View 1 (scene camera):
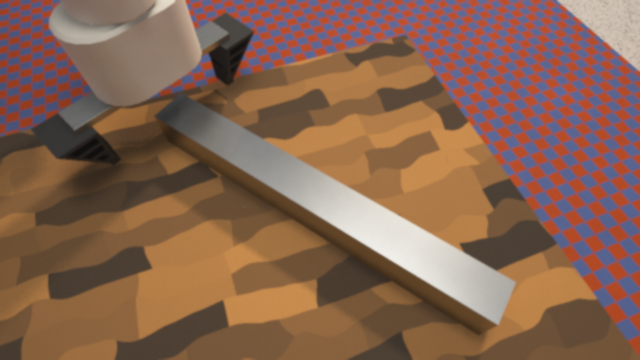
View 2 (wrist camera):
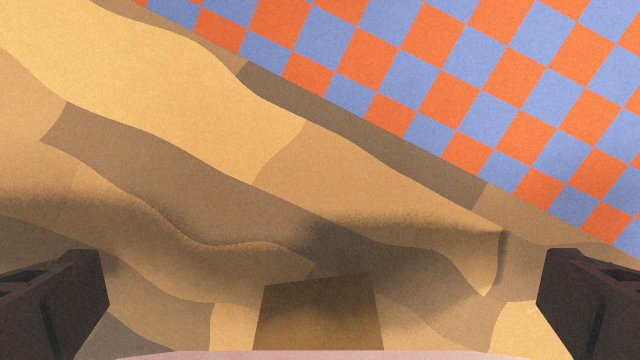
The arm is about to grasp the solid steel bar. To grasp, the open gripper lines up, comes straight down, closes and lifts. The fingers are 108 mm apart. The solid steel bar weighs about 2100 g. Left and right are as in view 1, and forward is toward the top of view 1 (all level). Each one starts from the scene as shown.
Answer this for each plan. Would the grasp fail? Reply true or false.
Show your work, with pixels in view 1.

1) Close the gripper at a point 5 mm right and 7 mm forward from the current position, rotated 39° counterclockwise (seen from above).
Open fingertips: (162, 161) and (193, 65)
Their height above the table: 11 mm
Way in: clear.
The fingers overlap it by 21 mm from their tips.
They meet a corner or a slope.
That's too steep for friction to hold.
Answer: true

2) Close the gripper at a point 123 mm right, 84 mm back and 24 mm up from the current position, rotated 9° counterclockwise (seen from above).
Open fingertips: (267, 248) and (357, 134)
Their height above the table: 35 mm
Way in: clear.
Between the pads: nothing. They close 3 mm short of it.
Answer: true
